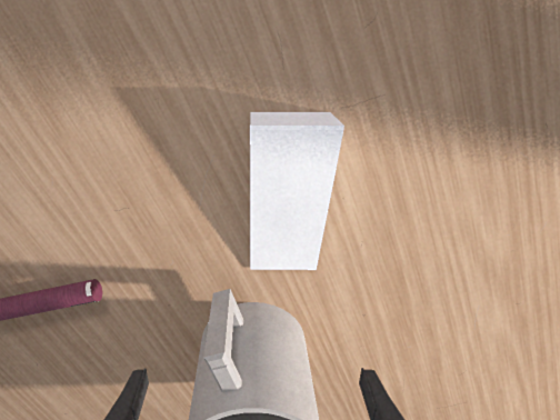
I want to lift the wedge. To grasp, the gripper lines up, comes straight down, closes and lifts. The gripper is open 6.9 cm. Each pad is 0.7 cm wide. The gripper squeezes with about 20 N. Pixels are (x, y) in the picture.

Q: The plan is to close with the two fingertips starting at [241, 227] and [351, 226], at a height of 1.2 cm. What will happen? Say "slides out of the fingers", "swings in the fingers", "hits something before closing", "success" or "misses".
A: success
